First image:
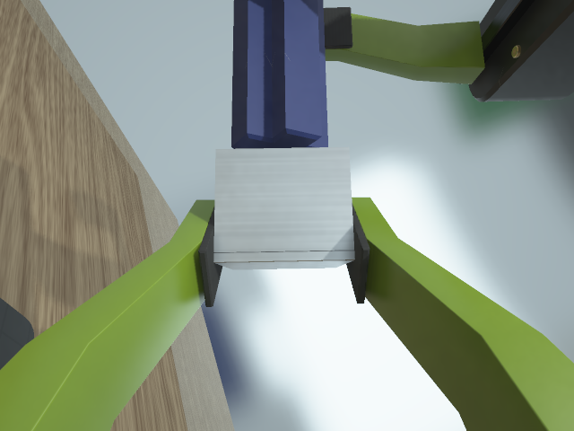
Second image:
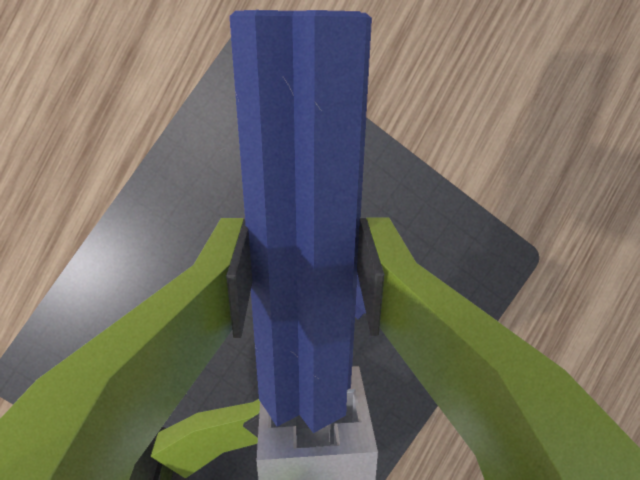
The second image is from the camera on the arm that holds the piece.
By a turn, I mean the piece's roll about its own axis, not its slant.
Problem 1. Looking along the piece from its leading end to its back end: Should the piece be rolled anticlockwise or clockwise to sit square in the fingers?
anticlockwise

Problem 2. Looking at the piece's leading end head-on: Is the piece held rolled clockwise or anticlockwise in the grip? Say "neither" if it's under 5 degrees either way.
clockwise

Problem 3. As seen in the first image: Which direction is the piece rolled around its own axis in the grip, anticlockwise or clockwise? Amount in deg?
clockwise, 32 degrees
